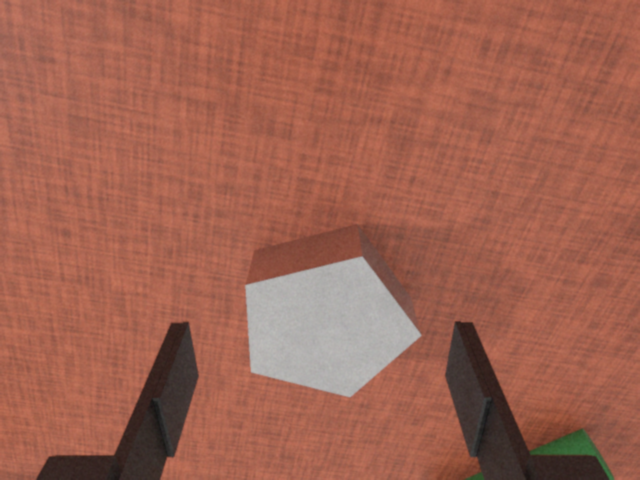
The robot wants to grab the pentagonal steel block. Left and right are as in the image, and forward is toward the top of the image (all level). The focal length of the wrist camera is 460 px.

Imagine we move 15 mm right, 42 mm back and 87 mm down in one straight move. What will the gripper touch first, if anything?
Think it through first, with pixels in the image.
Path of the gripper's tip: (321, 348) to (351, 289)
Height above the table: 85 mm to -3 mm
After 64 mm, a finger hits the pentagonal steel block at (255, 323).
Answer: The pentagonal steel block

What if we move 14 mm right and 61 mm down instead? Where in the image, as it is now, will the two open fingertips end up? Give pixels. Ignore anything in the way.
(262, 245) and (446, 244)

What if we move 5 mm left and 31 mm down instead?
(200, 288) and (413, 287)

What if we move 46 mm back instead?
(212, 448) and (430, 447)
